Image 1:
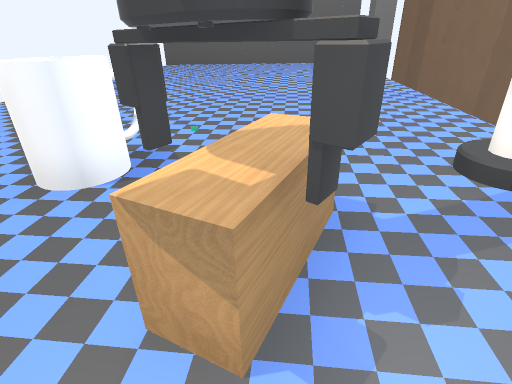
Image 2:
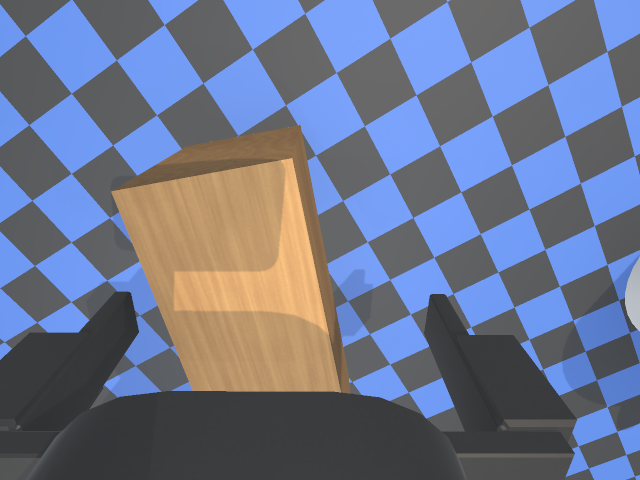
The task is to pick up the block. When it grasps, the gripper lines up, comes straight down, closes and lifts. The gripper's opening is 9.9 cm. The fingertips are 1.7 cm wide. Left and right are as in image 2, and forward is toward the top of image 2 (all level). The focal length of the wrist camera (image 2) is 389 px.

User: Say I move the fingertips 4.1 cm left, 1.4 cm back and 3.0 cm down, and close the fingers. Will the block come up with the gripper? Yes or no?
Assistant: No

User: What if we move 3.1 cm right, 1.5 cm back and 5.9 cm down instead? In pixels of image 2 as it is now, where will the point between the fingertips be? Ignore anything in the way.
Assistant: (354, 270)

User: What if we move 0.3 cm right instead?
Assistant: (289, 312)

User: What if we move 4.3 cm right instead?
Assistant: (406, 311)

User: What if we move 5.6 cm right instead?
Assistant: (445, 311)

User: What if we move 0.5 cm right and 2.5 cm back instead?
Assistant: (298, 369)

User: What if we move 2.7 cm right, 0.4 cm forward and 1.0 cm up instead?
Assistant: (366, 320)
